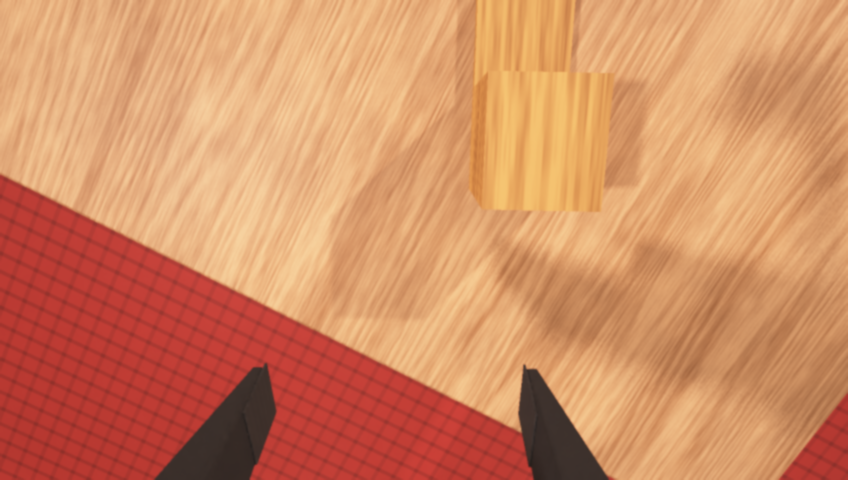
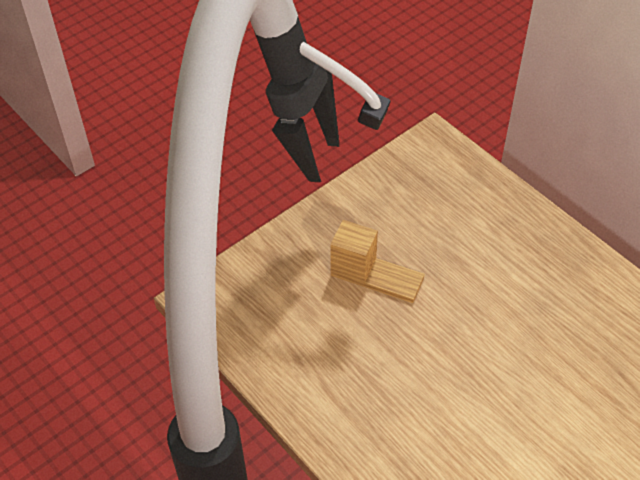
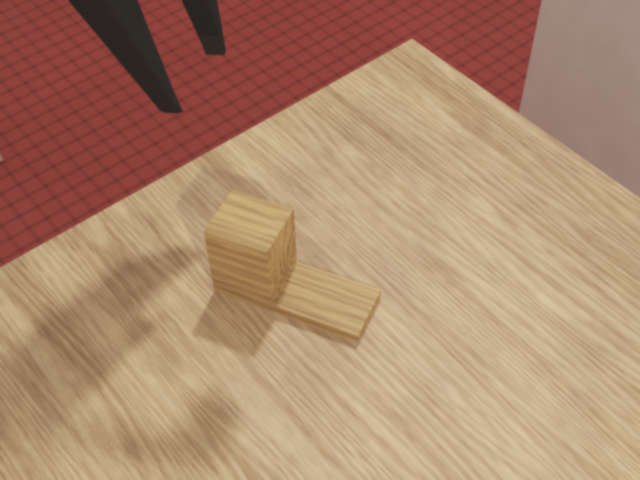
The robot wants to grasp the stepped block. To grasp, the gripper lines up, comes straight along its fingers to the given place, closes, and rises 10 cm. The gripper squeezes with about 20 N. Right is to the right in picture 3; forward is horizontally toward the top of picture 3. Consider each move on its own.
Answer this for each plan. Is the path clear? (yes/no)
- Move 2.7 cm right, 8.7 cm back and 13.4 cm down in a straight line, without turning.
no
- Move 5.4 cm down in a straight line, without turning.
yes
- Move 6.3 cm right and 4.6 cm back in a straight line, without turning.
yes
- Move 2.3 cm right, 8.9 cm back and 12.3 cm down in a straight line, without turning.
no
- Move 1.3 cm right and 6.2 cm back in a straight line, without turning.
yes
